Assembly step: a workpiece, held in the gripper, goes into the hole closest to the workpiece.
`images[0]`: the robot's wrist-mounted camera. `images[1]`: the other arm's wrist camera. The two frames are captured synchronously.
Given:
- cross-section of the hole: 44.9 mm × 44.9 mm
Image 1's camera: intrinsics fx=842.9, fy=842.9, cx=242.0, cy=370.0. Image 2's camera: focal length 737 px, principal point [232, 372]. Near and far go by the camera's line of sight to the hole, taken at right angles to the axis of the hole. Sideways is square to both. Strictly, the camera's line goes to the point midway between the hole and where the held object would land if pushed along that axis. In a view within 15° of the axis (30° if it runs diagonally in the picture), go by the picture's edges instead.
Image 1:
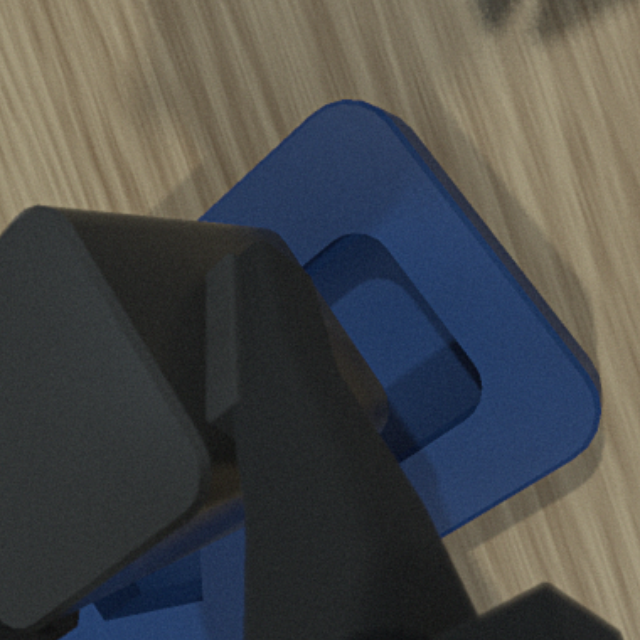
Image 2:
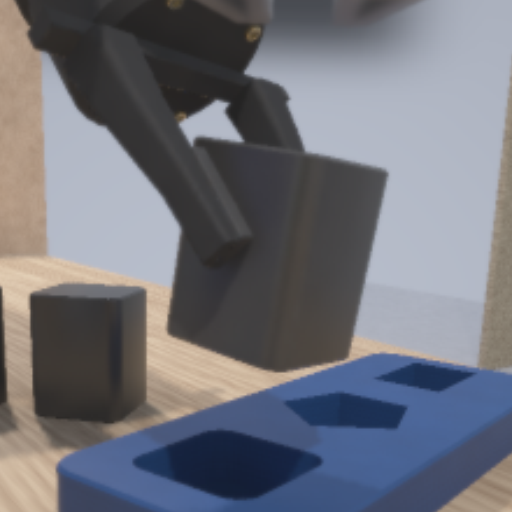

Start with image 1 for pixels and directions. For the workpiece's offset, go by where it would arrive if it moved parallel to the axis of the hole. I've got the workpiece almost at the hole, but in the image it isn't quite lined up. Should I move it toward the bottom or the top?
bottom
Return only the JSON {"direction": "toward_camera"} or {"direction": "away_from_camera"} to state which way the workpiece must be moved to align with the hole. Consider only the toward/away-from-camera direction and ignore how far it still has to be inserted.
{"direction": "toward_camera"}
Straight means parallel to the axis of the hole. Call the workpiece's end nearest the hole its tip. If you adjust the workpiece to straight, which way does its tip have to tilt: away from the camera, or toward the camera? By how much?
Away from the camera, 5 degrees
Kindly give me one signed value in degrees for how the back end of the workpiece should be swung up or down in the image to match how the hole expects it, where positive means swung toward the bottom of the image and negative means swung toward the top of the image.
+6°
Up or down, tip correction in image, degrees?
Up 6°
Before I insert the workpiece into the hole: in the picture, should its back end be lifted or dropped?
Dropped
